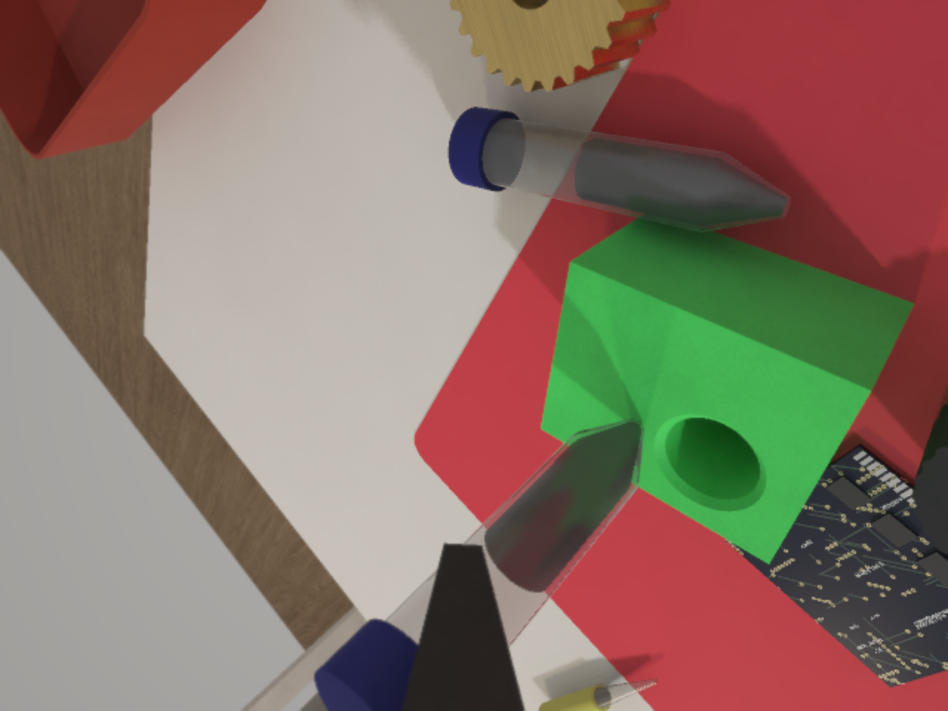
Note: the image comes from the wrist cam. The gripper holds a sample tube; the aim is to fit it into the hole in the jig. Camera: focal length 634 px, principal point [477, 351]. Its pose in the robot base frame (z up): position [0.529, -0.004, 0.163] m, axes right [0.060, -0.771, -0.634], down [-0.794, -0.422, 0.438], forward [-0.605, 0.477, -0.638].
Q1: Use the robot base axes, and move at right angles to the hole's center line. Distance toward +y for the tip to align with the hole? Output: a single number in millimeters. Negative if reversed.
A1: -18.5
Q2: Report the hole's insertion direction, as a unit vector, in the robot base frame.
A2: [0.00, 0.00, -1.00]
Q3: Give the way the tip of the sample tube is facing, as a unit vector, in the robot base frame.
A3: [0.00, 0.01, -1.00]
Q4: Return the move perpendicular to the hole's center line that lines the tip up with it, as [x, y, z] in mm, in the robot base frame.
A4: [-0.7, -18.5, 0.0]
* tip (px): [635, 426]
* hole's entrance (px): [707, 463]
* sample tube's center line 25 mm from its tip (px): [583, 484]
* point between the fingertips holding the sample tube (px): [457, 590]
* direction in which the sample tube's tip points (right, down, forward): [0.63, -0.44, 0.64]
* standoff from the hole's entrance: 1.2 mm
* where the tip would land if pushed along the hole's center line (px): [638, 424]
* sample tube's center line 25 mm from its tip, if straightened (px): [583, 484]
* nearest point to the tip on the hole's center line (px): [705, 466]
